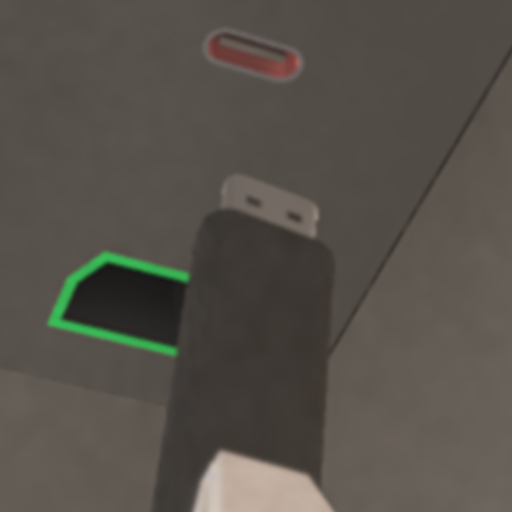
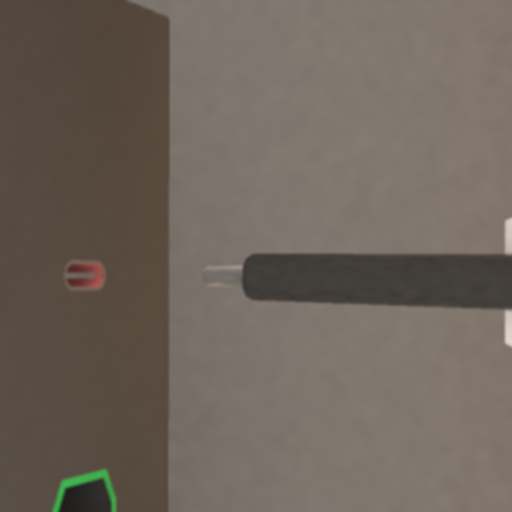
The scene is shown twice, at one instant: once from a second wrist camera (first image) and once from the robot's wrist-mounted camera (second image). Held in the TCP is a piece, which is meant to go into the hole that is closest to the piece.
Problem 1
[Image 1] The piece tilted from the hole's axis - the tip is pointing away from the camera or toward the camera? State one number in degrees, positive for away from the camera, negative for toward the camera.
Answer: 4
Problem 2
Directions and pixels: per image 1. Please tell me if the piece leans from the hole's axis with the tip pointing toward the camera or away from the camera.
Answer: away
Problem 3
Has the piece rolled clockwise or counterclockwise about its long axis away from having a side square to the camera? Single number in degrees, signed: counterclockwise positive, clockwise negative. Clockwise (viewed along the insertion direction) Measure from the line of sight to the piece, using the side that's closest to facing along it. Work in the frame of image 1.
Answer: -18
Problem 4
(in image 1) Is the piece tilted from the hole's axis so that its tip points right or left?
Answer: right
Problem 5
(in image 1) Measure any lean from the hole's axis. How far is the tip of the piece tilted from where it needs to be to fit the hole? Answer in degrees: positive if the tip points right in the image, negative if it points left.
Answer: +8°
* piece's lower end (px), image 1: (270,196)
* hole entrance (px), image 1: (253,55)
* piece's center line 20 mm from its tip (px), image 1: (253,352)
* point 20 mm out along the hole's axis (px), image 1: (271,189)
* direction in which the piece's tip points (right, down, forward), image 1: [0.08, -0.67, 0.74]
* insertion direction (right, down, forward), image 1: [-0.07, -0.70, 0.71]
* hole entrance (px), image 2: (85,275)
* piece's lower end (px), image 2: (221,276)
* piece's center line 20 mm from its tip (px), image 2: (363,278)
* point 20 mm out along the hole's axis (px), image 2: (215,275)
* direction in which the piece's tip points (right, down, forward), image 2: [-0.75, -0.02, 0.66]
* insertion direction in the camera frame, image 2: [-0.85, 0.00, 0.53]
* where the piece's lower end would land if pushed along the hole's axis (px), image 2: (84,276)
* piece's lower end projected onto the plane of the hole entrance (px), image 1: (252,55)
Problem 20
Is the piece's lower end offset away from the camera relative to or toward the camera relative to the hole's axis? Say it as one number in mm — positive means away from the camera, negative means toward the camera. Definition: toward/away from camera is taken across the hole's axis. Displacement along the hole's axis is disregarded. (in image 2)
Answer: 0
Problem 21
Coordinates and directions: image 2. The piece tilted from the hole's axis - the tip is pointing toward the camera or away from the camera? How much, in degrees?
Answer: away, 9°
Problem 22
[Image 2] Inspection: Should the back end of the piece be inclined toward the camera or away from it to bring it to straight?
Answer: The back end should be inclined 9° away from the camera.
